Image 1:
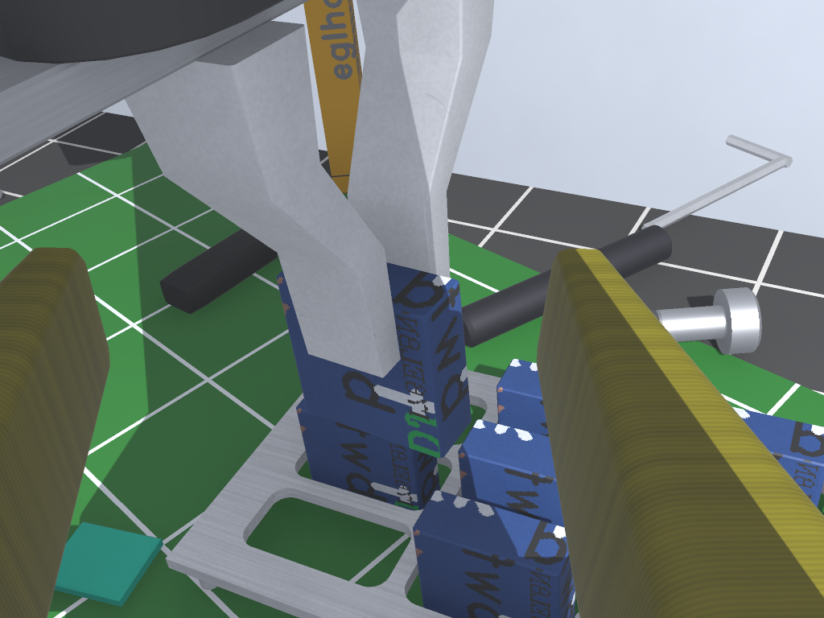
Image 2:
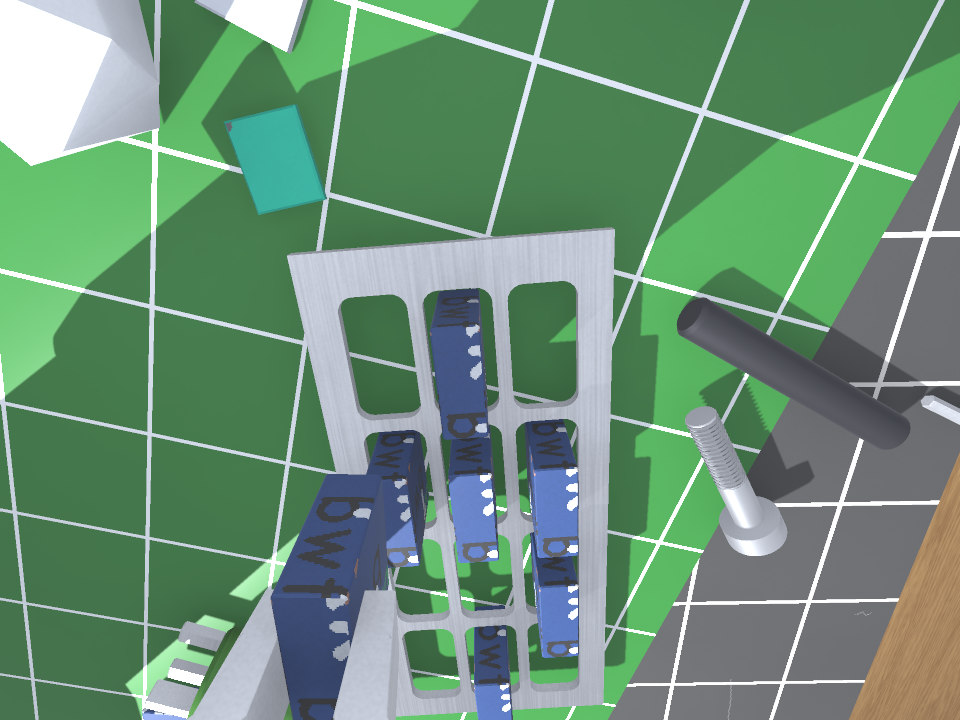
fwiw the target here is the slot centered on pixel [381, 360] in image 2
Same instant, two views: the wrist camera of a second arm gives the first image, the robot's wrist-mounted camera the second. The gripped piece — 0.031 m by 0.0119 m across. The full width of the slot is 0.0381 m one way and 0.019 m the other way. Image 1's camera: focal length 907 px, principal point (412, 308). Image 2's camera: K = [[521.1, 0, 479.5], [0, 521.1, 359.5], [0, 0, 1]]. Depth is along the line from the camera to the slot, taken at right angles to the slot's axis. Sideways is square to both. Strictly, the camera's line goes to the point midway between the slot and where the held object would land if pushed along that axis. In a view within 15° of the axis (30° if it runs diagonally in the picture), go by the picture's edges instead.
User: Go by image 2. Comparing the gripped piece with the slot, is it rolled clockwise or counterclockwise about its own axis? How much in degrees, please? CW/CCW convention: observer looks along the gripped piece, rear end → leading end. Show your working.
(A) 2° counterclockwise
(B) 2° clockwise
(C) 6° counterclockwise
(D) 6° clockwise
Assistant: Across its leading end, its midline runs from (331, 531) to (386, 532)
Matched to the slot, that would run from (332, 533) to (385, 530)
So it's rolled about 6° clockwise
So: D

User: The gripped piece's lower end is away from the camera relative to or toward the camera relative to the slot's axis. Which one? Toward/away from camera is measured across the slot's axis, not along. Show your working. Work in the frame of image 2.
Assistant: Image 2: leading end at (358, 532), slot at (381, 360)
Image 1: leading end at (387, 415), slot at (326, 534)
Let g be the gap along the axis, d the offset away from image 2's camera, and s the offset to the right in image 2
s ≈ 8.7 mm
In image 2 it looks 36.8 mm out along the axis: 0.43 g + 0.9 d - 0.06 s = 36.8
In image 1 it looks 18.7 mm out along the axis: 0.66 g - 0.68 d + 0.31 s = 18.7
Solving: g = 44.9 mm, d = 20.0 mm
So: away

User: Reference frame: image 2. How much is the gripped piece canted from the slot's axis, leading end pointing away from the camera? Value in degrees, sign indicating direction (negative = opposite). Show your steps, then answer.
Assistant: If it were straight, the gripped piece would be seen about 43° from end-on
It's seen about 43° from end-on
Its rear end leans 43 - 43 = 0°
So: 0

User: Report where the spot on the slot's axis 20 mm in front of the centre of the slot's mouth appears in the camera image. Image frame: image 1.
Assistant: (312, 473)

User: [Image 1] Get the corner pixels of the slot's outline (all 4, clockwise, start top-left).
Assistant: (279, 483), (418, 527), (380, 592), (235, 540)

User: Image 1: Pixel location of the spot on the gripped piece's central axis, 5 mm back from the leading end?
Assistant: (384, 396)

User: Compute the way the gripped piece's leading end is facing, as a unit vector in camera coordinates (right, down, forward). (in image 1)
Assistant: [0.10, 0.81, 0.58]

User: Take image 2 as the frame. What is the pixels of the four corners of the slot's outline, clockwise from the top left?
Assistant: (335, 298), (405, 293), (422, 416), (359, 421)

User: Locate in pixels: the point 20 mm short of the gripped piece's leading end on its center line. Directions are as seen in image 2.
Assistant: (336, 606)

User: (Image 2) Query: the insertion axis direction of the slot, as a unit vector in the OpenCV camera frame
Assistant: [-0.01, -0.40, 0.92]

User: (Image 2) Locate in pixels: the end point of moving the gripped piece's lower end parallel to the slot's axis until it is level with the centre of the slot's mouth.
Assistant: (389, 427)

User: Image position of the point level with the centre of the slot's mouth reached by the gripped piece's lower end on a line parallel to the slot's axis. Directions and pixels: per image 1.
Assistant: (409, 565)

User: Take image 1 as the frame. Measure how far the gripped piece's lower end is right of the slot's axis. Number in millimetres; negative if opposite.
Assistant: 17.1

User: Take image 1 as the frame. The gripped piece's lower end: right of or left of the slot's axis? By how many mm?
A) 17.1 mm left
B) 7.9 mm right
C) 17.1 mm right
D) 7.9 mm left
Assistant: C
